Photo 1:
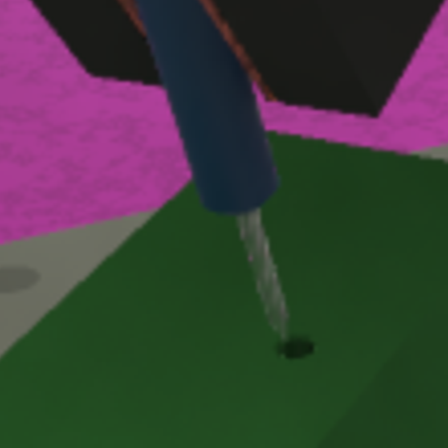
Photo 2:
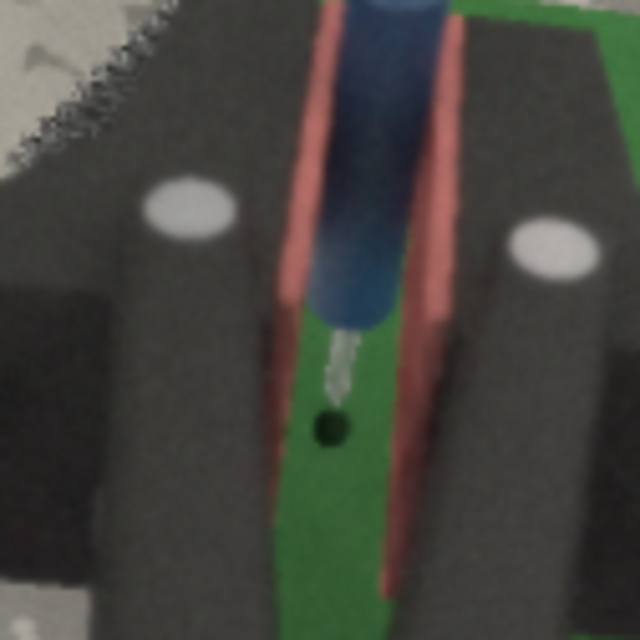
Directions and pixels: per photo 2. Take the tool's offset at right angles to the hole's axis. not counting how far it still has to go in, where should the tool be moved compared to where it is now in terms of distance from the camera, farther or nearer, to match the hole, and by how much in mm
nearer, 1.3 mm

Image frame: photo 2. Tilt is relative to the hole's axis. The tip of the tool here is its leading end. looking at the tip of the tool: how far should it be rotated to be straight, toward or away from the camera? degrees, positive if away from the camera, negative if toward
+7°

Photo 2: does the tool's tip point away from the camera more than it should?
no

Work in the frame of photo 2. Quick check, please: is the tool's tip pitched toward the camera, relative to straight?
Yes
